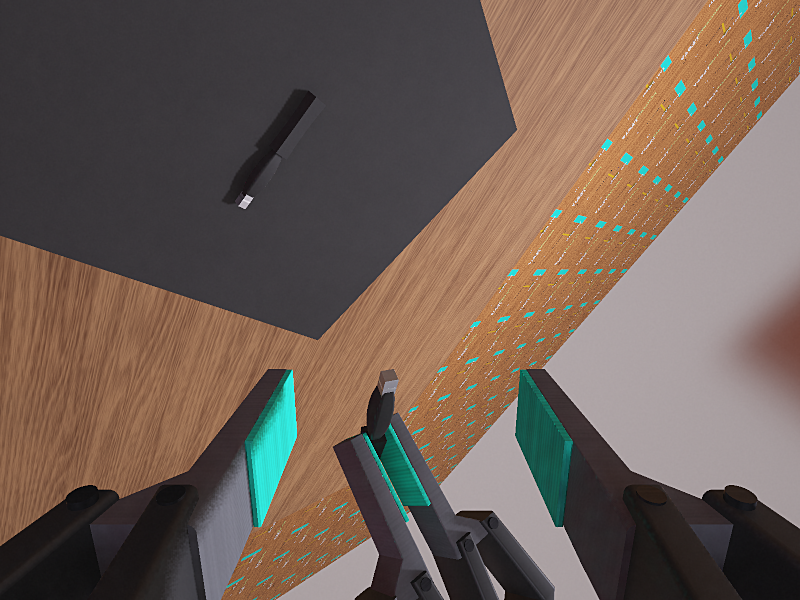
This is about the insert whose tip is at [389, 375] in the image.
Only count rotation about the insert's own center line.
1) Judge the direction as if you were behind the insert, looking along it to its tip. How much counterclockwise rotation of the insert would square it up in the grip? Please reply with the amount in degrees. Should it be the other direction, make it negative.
-19
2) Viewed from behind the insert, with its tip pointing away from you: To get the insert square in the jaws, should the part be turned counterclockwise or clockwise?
Clockwise
